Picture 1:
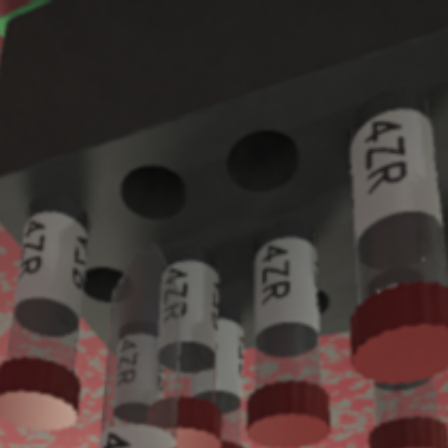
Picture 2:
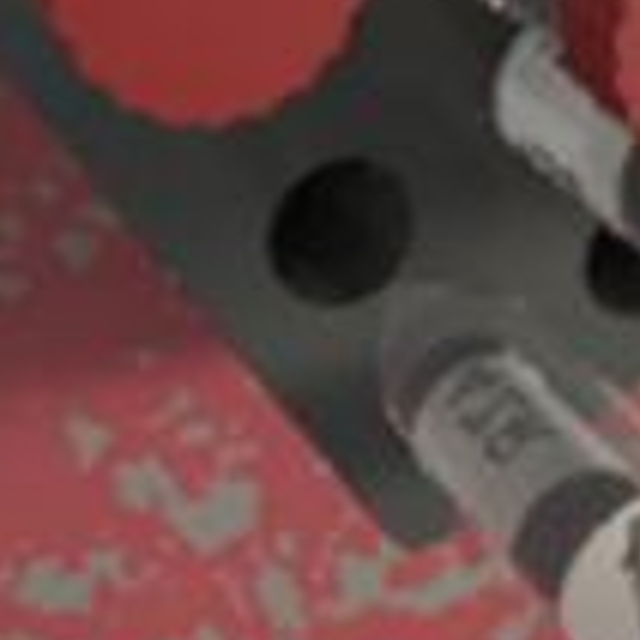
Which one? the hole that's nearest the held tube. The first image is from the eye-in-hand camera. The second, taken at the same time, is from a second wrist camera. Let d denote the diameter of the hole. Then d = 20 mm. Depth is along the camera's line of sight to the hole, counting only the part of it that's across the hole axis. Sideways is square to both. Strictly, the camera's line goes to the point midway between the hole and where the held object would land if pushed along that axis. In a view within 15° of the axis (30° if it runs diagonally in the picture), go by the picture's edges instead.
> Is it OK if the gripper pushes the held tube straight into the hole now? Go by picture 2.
Yes. It's lined up and straight, so slide it straight in.
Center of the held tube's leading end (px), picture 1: (150, 248)
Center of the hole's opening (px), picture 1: (153, 193)
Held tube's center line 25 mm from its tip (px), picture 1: (145, 323)
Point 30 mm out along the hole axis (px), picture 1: (148, 279)
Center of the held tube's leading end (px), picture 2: (401, 300)
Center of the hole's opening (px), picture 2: (342, 234)
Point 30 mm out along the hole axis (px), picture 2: (438, 340)
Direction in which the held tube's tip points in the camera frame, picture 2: [-0.38, -0.57, 0.73]
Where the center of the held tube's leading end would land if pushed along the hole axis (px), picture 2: (340, 234)
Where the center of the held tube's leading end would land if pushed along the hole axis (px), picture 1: (154, 193)

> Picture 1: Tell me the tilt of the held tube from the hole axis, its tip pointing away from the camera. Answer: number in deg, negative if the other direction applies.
0

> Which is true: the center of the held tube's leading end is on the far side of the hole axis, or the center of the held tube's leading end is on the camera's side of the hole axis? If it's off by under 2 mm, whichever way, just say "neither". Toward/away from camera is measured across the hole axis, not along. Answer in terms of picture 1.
neither
